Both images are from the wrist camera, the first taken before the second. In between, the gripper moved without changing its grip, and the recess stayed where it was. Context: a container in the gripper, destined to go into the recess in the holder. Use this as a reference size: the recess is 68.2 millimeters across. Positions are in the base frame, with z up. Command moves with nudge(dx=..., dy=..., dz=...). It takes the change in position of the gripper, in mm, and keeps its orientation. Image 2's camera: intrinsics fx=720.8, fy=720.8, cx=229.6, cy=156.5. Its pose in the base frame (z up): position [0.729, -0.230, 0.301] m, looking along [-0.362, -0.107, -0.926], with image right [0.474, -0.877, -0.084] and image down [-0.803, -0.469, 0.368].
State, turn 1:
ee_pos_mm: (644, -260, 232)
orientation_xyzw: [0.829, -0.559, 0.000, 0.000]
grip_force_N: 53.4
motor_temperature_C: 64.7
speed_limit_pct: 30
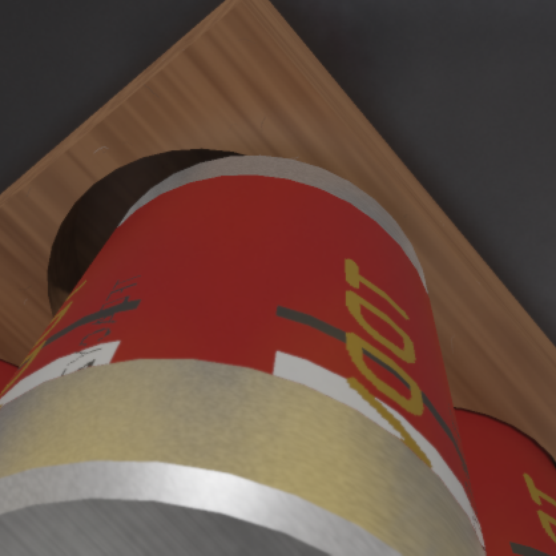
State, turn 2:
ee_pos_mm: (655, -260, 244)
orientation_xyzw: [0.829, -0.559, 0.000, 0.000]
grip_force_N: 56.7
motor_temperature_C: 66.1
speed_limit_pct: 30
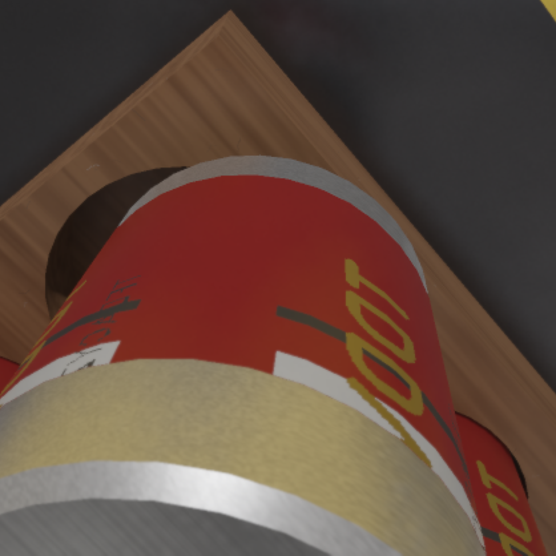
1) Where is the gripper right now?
(655, -260, 244)
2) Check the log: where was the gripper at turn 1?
(644, -260, 232)
